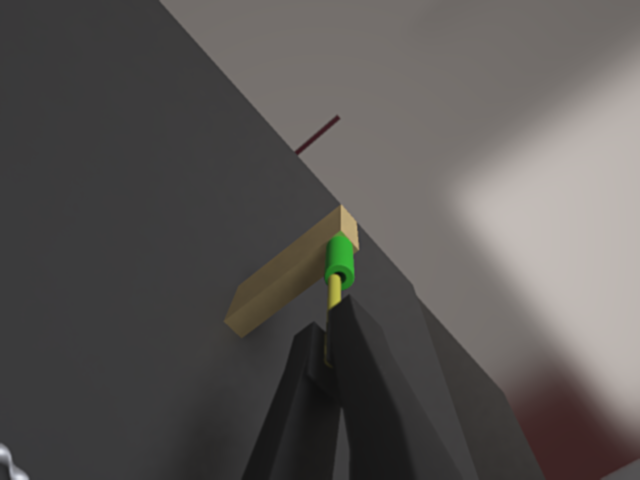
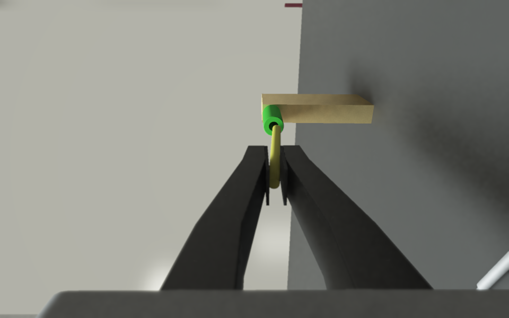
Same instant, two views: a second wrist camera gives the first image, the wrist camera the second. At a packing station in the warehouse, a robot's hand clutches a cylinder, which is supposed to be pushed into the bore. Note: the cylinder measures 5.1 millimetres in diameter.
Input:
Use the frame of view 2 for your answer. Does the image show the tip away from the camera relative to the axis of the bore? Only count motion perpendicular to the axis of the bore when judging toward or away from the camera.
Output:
yes
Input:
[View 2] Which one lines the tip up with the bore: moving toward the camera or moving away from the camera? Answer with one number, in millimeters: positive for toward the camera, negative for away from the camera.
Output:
1
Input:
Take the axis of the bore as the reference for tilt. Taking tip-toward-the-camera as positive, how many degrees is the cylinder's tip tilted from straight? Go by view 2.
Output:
3.3 degrees
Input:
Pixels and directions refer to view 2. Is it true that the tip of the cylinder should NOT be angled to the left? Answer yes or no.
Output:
no
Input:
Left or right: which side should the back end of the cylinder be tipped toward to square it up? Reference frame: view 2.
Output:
Right
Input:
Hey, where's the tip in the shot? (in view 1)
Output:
(334, 280)
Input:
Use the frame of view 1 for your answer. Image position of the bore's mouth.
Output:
(339, 277)
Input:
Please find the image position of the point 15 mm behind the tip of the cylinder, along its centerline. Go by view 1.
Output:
(333, 294)
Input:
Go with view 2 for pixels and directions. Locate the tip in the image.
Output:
(276, 128)
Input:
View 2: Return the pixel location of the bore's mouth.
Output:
(273, 126)
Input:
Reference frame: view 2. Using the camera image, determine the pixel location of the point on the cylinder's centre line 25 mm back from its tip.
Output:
(275, 145)
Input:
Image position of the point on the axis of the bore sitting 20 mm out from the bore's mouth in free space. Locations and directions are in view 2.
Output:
(275, 136)
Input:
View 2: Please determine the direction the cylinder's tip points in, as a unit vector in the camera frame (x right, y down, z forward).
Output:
[0.08, -0.45, 0.89]
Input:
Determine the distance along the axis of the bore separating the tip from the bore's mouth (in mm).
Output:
2
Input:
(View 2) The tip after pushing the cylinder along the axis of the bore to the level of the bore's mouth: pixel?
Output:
(276, 128)
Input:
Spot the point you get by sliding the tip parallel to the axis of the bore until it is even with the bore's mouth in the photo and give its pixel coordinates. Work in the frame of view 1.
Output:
(334, 278)
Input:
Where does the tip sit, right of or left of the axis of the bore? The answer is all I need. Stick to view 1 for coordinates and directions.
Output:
left
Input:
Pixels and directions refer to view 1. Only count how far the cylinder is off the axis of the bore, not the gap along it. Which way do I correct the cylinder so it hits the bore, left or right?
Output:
right
